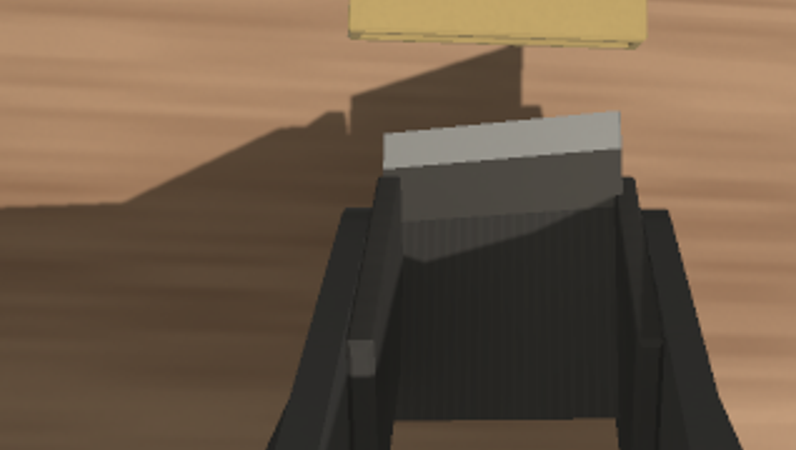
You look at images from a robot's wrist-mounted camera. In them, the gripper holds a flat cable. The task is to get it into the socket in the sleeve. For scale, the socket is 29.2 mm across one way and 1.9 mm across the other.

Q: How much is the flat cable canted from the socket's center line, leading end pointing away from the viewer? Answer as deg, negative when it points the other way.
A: 3
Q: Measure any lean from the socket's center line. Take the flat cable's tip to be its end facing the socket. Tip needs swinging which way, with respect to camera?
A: Toward the camera.
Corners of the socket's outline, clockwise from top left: (361, 34), (631, 43), (628, 47), (361, 38)
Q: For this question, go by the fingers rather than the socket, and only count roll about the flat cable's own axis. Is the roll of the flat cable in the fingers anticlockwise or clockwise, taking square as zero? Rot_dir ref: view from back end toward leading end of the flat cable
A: Anticlockwise
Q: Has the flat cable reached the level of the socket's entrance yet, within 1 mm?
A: No
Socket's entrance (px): (497, 40)
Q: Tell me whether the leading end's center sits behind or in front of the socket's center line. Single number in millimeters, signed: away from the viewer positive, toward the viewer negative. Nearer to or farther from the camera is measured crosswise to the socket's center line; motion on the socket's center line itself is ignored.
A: 3.7
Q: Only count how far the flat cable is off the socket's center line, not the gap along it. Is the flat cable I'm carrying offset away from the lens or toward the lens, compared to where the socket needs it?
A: It's offset away from the lens.
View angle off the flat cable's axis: 78°
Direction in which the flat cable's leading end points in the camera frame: [-0.01, -0.95, 0.33]
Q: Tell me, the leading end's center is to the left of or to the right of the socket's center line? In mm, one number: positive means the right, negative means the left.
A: 0.2
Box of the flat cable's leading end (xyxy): [388, 111, 616, 134]
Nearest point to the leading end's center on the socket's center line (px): (497, 117)
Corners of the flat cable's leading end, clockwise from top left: (388, 133), (614, 111), (616, 112), (391, 134)
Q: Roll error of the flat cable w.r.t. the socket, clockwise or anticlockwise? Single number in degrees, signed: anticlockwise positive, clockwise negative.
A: 31
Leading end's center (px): (498, 123)
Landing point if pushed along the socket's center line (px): (499, 48)
